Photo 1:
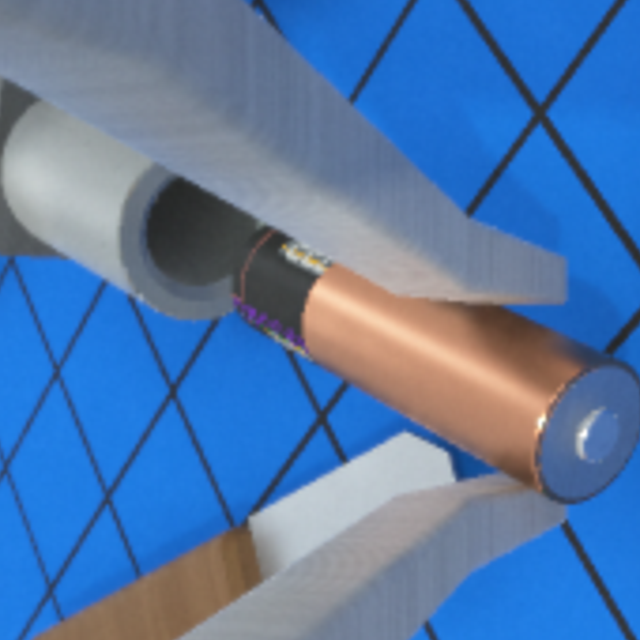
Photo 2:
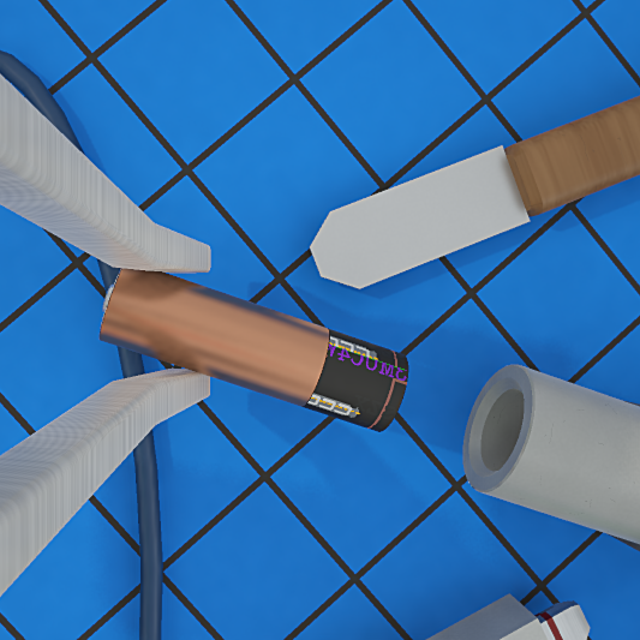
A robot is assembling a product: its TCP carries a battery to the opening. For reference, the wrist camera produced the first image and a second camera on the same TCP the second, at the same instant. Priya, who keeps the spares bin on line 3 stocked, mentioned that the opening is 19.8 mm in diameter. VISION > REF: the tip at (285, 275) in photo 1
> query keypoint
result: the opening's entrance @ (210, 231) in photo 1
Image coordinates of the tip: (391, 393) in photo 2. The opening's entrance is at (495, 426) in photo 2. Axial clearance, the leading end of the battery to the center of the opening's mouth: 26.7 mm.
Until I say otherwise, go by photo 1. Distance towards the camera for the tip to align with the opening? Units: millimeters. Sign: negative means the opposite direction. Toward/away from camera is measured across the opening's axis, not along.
-2.7
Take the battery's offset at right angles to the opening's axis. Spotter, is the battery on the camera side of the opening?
Yes
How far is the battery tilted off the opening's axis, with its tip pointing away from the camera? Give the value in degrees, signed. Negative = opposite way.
0
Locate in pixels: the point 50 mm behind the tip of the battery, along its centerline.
(508, 390)
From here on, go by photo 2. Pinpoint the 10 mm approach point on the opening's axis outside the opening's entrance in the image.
(455, 413)
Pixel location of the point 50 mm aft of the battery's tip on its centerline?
(178, 321)
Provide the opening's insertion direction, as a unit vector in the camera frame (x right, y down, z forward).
[0.94, 0.32, 0.10]
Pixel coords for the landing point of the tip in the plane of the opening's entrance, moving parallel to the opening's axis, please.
(500, 429)
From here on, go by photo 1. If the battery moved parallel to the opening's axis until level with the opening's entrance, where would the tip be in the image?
(194, 228)
